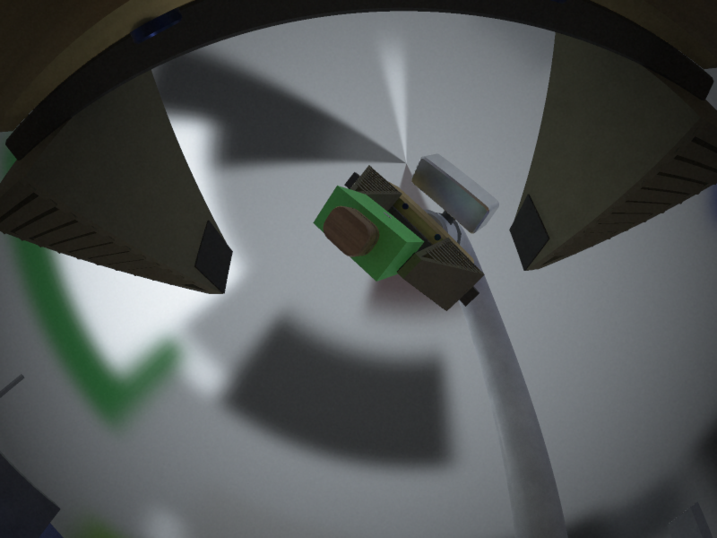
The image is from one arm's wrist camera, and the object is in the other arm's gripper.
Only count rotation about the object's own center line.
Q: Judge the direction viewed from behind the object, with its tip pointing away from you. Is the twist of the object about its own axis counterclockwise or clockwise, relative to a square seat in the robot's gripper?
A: clockwise
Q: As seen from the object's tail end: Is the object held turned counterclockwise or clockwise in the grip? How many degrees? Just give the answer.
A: 5° clockwise
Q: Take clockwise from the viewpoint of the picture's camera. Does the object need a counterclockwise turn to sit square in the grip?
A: no
